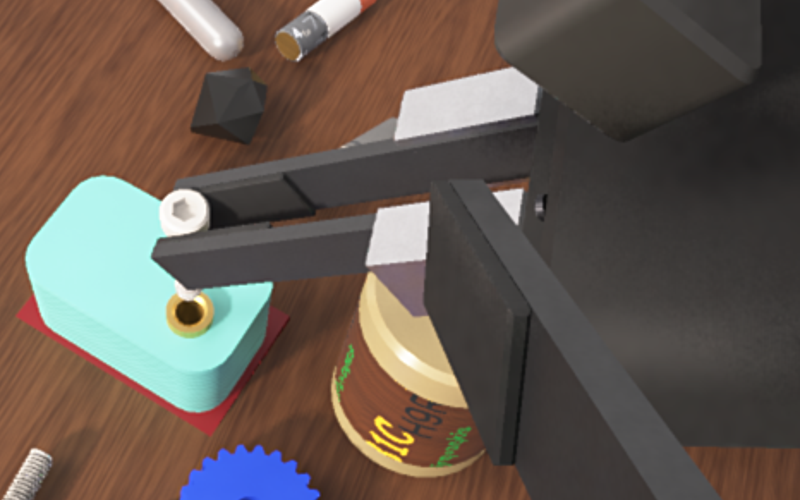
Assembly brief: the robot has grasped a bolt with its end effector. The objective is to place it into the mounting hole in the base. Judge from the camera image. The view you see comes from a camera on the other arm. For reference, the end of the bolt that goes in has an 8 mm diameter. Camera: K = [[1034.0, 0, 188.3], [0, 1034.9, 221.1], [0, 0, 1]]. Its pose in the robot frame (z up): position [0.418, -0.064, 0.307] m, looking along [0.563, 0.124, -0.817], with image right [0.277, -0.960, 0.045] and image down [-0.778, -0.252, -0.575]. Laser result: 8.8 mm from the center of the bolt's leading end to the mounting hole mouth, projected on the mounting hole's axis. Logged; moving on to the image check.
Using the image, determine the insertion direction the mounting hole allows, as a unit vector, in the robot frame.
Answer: [0.09, -0.03, -1.00]
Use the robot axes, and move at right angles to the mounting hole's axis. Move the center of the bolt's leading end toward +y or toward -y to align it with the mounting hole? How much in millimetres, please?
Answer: -y, 1 mm
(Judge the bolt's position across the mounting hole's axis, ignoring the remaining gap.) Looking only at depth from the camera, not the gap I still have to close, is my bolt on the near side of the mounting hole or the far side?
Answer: It's on the far side.
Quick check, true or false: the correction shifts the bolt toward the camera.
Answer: True
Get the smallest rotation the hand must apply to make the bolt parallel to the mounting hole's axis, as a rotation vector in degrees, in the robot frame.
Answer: [0, 3, 0]
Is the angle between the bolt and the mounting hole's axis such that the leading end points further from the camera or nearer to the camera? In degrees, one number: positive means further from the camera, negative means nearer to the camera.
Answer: 3
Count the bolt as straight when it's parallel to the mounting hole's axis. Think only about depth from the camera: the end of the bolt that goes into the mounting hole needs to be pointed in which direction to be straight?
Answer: Toward the camera
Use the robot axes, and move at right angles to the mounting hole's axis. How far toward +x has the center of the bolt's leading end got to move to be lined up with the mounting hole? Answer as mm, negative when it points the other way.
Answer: -3
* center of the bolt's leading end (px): [189, 288]
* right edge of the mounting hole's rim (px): [204, 310]
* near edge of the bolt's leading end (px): [189, 300]
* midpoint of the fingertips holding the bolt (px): [181, 235]
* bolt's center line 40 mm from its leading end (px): [185, 224]
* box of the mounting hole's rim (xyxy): [175, 297, 204, 323]
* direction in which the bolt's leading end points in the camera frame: [0.02, 0.46, 0.89]
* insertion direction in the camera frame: [0.01, 0.51, 0.86]
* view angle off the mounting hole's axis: 26°
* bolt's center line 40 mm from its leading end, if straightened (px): [188, 218]
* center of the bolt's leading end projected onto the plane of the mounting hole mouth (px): [189, 301]
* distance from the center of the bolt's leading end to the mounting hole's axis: 3 mm
